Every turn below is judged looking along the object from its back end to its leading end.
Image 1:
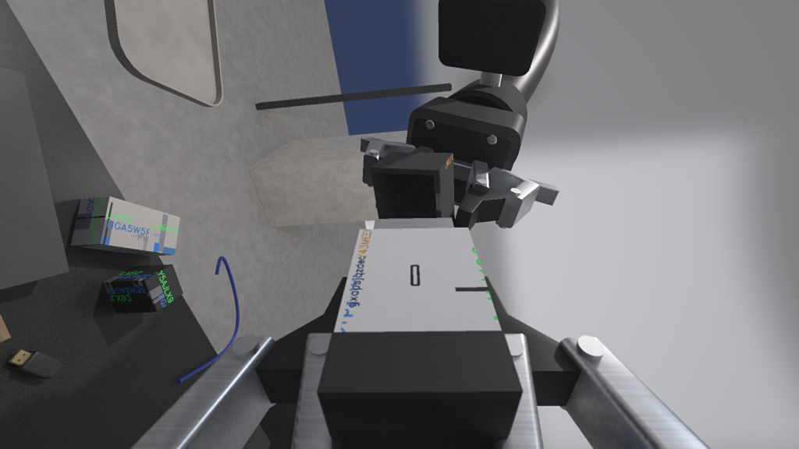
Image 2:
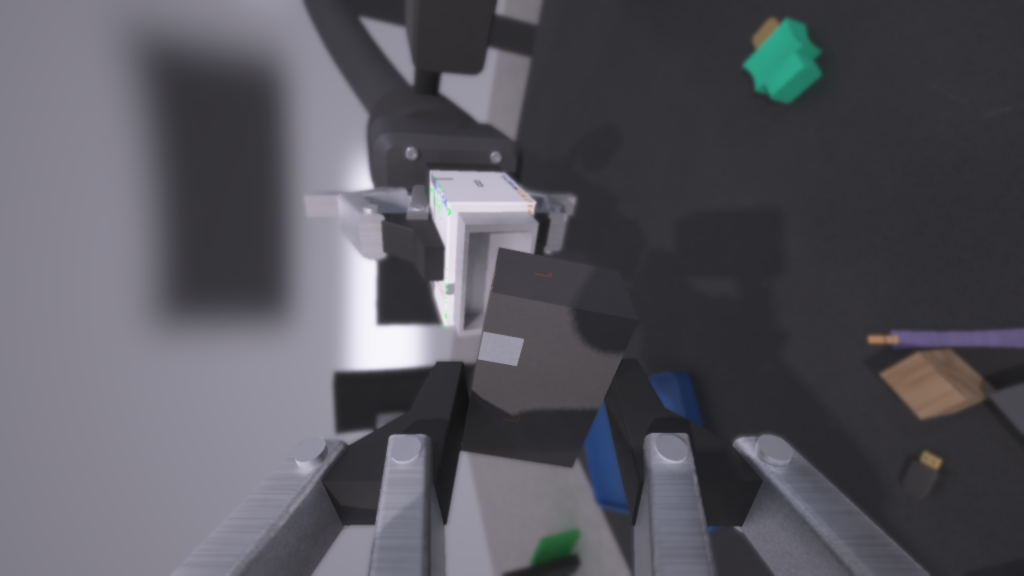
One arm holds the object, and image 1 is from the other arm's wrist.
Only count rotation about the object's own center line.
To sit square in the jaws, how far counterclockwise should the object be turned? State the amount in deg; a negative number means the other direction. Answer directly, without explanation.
14
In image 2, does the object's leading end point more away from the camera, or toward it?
Away
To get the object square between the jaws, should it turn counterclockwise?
Yes
